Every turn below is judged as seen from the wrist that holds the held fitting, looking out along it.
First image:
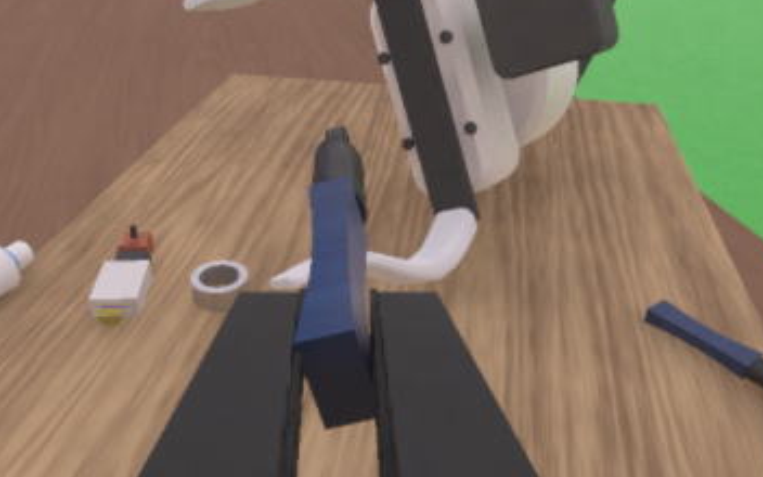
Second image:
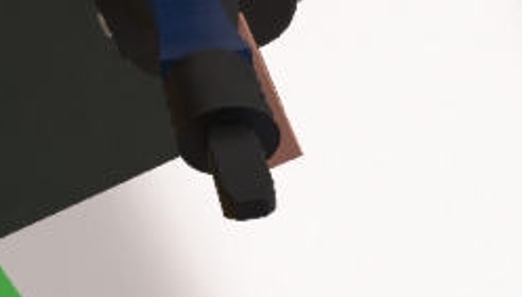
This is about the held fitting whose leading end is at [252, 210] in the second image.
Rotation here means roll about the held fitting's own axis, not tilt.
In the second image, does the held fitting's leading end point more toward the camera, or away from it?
toward
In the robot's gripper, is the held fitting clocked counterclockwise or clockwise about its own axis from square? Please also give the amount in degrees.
counterclockwise, 15.8°
